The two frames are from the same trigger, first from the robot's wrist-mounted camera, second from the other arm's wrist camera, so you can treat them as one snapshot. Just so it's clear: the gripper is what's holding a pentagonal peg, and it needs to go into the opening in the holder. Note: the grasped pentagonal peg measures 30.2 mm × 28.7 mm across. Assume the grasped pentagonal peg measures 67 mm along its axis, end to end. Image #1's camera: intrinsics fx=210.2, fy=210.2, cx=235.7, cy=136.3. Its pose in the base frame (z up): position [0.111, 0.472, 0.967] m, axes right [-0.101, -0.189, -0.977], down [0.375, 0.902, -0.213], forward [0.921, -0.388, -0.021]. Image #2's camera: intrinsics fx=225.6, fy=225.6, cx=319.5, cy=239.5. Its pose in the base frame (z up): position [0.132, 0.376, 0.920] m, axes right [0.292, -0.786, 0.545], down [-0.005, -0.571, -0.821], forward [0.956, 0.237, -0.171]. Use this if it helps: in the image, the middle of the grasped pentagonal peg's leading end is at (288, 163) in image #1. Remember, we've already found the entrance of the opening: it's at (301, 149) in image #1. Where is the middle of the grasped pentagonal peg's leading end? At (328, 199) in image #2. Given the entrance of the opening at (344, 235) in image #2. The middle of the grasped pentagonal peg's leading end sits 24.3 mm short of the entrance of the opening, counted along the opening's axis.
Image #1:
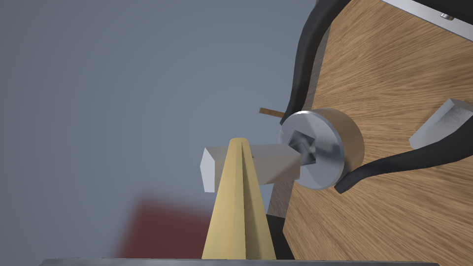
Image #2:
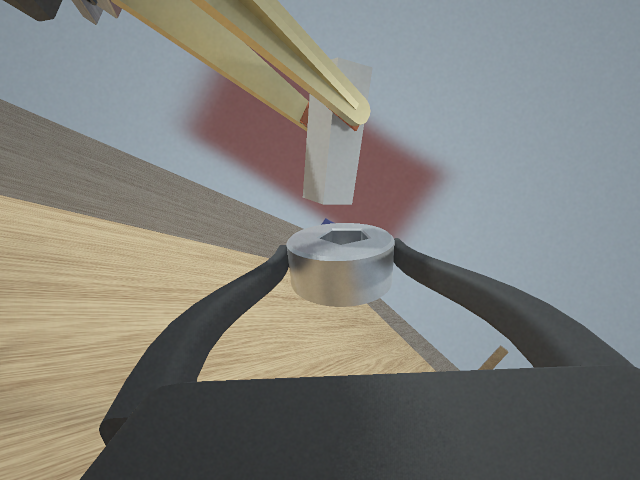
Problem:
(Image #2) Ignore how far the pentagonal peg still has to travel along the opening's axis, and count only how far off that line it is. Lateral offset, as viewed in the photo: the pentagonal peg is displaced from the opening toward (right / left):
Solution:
Left
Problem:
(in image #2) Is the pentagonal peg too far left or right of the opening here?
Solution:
left
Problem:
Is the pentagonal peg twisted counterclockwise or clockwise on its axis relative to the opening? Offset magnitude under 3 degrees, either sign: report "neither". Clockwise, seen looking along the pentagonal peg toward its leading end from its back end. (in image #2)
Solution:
neither
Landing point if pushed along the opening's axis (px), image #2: (330, 236)
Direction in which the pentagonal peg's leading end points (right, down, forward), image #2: [-0.10, 0.93, 0.37]
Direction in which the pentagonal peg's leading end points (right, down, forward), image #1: [0.89, -0.02, 0.45]
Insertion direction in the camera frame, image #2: [0.06, 0.94, 0.33]
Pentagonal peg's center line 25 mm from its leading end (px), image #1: (261, 165)
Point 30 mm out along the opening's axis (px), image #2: (342, 188)
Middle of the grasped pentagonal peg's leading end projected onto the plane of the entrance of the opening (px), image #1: (308, 156)
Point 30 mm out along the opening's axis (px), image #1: (275, 157)
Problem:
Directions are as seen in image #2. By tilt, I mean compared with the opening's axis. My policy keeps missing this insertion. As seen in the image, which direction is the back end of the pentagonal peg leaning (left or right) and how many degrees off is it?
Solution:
Right, 9 degrees
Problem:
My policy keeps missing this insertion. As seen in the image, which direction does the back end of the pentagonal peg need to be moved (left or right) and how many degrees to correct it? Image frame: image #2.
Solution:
Left, 9 degrees
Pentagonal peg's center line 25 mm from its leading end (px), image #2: (333, 156)
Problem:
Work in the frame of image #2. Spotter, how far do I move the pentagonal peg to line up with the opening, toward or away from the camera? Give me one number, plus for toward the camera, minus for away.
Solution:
-2 mm
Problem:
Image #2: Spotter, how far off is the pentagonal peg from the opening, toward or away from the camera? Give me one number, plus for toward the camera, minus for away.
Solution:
+2 mm
